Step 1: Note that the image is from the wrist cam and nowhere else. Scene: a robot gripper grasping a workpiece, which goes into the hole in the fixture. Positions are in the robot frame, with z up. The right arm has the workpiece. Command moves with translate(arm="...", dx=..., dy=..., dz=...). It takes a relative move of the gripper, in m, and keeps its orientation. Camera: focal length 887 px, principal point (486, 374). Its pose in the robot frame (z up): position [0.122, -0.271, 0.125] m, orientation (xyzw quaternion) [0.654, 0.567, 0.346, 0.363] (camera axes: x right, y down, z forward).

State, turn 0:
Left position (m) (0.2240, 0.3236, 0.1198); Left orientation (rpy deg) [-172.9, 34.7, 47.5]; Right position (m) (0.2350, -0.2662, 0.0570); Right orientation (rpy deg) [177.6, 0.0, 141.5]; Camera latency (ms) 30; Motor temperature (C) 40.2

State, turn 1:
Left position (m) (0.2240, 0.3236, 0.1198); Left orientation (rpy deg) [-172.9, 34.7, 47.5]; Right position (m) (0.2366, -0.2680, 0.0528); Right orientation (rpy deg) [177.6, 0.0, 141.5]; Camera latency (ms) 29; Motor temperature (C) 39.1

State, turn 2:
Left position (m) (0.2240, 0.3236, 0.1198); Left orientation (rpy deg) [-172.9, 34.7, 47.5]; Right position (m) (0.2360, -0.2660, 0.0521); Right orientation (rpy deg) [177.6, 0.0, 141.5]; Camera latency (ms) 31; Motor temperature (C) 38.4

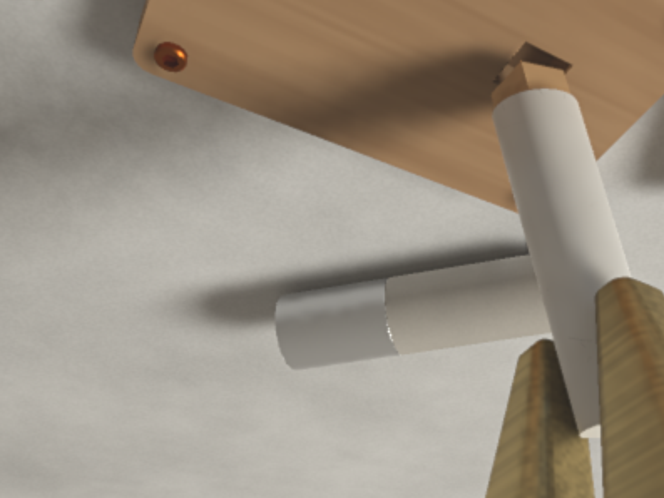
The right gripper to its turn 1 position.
translate(arm="right", dx=0.0006, dy=-0.0020, dz=0.0007)
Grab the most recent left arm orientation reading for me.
[-172.9, 34.7, 47.5]
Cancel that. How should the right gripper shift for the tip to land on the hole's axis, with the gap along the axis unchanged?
translate(arm="right", dx=0.0010, dy=0.0011, dz=0.0000)
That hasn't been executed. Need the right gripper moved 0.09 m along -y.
translate(arm="right", dx=0.0000, dy=-0.0900, dz=0.0000)
